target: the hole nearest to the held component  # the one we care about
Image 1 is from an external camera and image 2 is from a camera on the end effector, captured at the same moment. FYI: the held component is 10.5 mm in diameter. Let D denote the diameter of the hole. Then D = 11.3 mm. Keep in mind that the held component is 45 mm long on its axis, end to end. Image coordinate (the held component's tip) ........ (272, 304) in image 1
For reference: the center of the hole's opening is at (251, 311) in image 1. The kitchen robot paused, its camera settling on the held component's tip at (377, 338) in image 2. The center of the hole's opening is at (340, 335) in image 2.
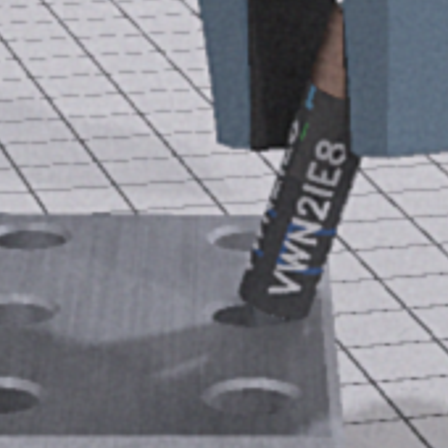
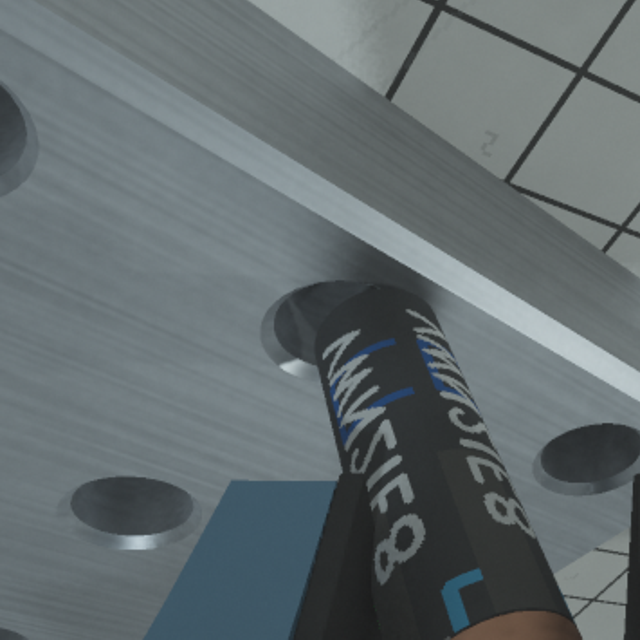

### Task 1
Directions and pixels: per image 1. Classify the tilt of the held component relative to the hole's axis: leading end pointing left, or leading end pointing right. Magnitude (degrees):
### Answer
Left, 17°
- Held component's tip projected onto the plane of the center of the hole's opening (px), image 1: (272, 315)
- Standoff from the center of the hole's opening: 1.5 mm
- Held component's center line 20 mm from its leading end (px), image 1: (316, 175)
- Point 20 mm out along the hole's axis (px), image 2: (328, 550)
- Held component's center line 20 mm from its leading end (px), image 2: (435, 509)
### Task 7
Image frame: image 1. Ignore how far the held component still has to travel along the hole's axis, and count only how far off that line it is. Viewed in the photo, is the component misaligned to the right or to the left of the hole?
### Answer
Right
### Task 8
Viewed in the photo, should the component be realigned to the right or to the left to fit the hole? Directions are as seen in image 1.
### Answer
Left
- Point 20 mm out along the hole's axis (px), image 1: (252, 175)
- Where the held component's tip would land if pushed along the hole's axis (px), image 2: (377, 324)
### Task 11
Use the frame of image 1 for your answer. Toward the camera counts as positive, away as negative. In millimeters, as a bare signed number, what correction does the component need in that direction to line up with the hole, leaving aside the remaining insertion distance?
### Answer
-1.6
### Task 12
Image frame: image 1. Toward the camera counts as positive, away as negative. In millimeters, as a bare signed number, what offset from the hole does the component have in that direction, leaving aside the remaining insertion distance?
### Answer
1.6
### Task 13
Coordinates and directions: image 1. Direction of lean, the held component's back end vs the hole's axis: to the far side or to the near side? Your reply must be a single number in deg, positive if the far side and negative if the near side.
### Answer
-1
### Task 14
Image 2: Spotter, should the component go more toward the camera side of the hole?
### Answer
No
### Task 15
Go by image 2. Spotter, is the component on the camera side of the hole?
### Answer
Yes
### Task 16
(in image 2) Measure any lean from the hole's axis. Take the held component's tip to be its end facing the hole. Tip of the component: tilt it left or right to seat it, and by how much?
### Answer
Right by 11°
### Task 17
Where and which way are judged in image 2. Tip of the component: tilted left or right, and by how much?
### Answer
Left by 11°
